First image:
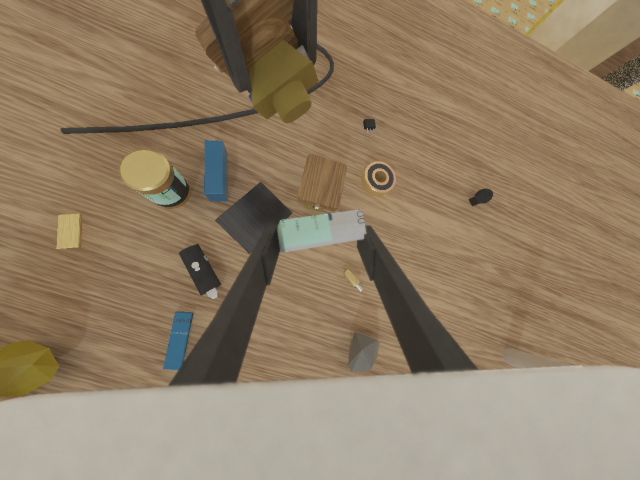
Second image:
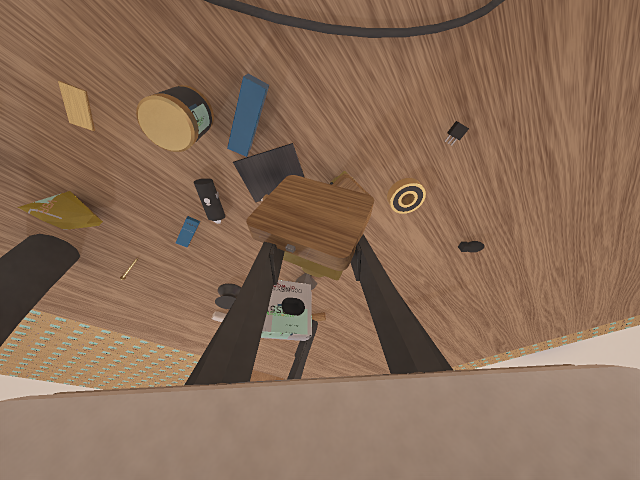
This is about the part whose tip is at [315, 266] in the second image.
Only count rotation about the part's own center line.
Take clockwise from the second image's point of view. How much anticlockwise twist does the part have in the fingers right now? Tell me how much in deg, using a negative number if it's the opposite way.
-27

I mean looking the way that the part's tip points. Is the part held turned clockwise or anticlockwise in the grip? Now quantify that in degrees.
Clockwise, 27°

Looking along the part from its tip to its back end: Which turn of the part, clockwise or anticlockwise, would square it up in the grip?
Clockwise

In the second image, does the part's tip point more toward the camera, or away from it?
Away

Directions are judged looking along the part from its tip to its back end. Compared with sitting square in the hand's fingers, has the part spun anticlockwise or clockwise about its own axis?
Anticlockwise
